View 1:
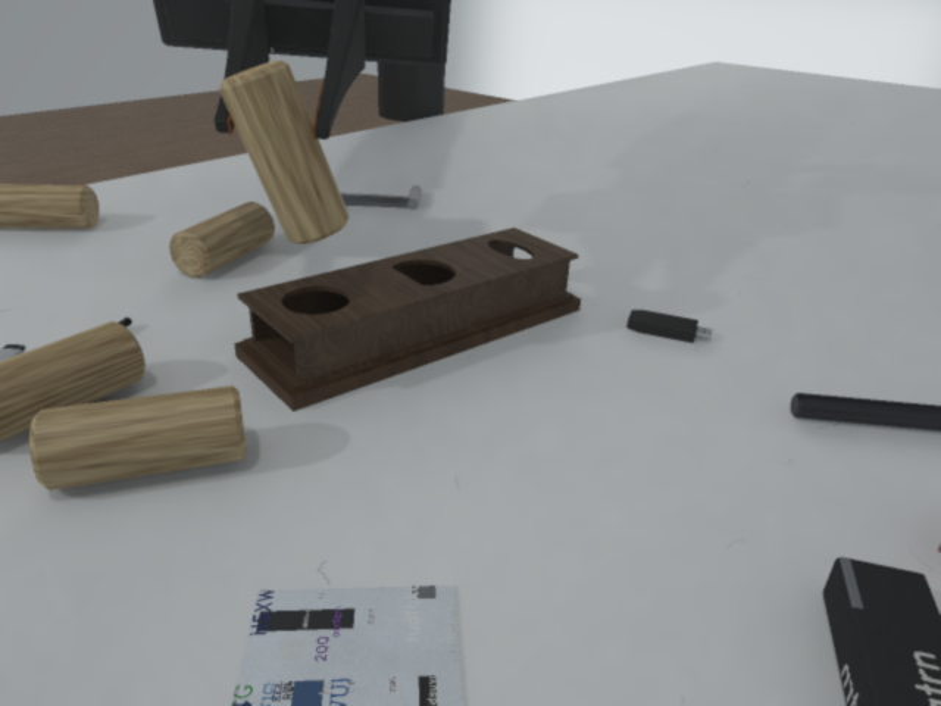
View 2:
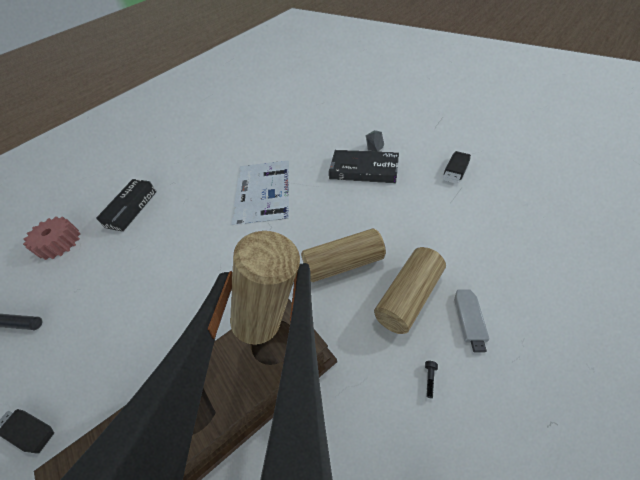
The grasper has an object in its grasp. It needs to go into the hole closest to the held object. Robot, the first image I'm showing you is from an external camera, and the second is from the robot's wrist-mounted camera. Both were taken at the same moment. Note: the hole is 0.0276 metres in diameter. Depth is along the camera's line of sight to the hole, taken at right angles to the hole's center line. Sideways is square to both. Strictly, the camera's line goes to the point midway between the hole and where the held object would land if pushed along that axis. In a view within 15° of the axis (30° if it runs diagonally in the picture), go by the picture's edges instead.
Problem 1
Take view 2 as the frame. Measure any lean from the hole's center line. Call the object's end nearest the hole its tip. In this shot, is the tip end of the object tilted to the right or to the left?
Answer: It's tilted to the left.
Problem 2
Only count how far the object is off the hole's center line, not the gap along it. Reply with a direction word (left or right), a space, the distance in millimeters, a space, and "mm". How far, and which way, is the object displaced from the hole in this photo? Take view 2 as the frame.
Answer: left 2.9 mm
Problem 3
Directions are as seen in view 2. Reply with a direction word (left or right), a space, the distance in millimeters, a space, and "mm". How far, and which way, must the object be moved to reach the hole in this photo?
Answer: right 2.9 mm
